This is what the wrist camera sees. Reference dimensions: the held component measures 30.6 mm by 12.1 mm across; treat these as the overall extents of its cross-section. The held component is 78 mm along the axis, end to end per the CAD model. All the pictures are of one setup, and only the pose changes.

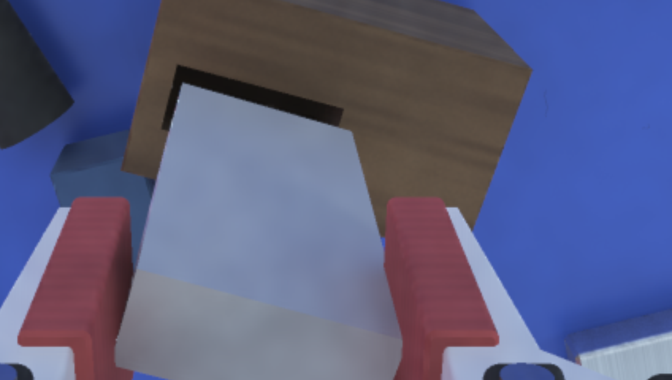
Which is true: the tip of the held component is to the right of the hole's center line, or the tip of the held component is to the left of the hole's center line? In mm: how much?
Right, 1.0 mm

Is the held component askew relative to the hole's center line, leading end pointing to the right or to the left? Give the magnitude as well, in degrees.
0 degrees

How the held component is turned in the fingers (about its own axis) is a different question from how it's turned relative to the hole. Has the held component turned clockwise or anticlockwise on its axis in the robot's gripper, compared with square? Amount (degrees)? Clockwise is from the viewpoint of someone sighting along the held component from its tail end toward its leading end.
Clockwise, 17 degrees

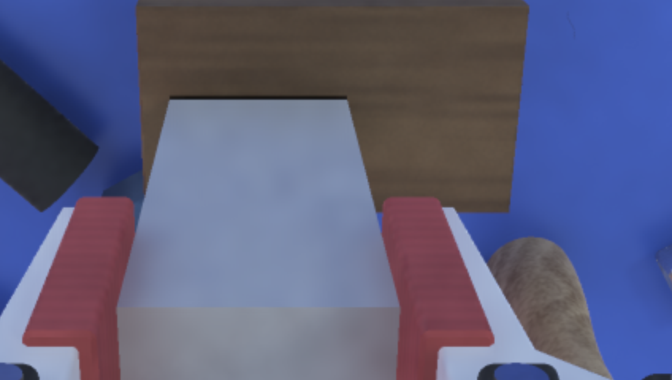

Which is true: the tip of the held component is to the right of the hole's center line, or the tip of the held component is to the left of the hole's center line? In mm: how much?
0.0 mm

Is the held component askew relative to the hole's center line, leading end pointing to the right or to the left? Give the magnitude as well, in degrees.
0 degrees

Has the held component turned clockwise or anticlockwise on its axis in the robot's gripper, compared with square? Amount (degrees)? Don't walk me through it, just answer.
0 degrees

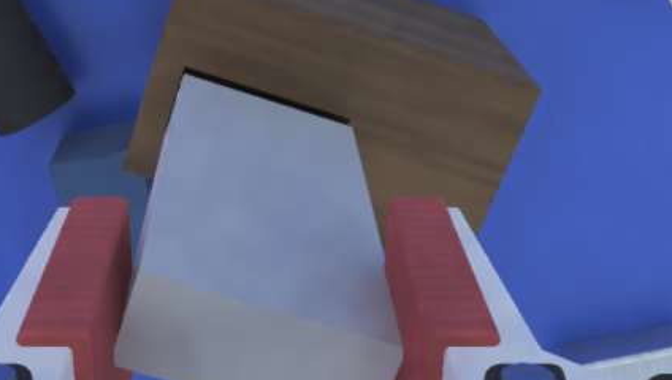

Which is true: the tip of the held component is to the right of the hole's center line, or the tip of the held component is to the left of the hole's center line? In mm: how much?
Right, 0.1 mm

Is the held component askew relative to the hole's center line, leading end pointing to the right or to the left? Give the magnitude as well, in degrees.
0 degrees

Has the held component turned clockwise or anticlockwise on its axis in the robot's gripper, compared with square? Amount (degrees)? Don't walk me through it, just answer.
Clockwise, 18 degrees

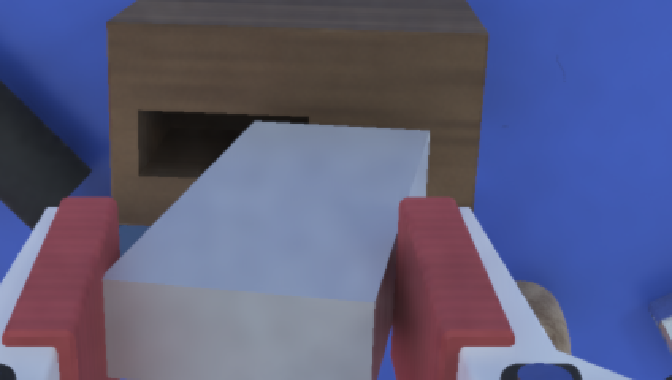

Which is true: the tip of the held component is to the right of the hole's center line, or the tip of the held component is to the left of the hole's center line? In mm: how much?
Right, 20.8 mm

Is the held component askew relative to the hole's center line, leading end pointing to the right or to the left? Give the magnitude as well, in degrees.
Right, 8 degrees

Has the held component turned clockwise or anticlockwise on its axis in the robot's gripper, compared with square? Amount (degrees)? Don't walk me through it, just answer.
0 degrees

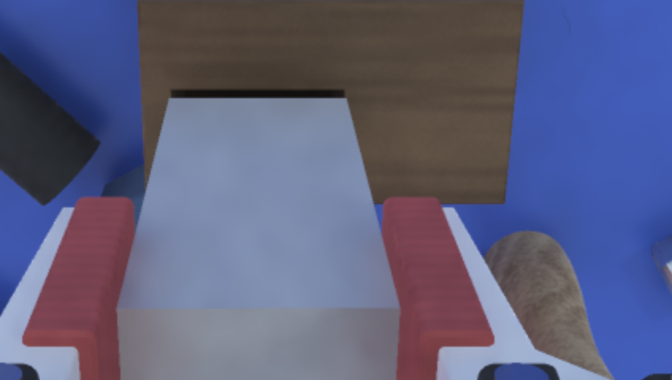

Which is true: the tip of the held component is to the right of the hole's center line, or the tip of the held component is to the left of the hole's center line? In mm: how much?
0.0 mm

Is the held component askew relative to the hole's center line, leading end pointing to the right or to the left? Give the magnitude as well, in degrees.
0 degrees

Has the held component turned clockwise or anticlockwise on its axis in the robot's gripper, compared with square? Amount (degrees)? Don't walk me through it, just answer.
0 degrees

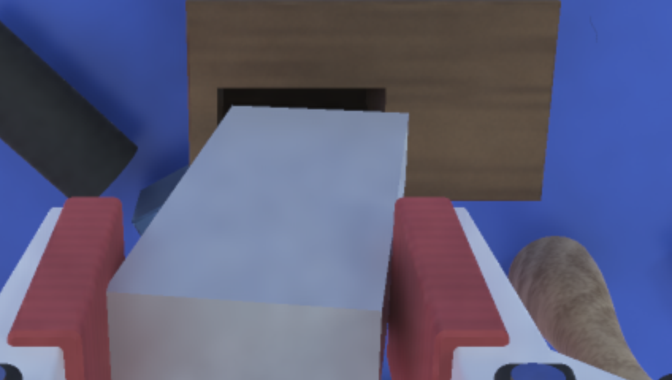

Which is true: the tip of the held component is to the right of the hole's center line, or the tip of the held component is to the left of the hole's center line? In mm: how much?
Right, 2.6 mm

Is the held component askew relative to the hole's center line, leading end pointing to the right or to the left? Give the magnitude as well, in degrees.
Right, 9 degrees

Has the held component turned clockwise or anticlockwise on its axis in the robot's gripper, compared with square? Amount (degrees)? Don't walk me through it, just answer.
0 degrees

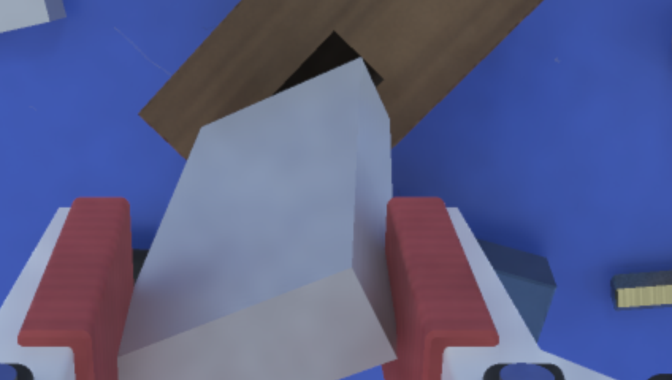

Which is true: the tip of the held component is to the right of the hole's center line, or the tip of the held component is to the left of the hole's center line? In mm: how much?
0.0 mm

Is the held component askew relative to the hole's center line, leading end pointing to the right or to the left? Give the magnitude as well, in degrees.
Left, 3 degrees

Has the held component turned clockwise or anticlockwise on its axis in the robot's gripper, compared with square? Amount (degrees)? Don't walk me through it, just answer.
Anticlockwise, 26 degrees
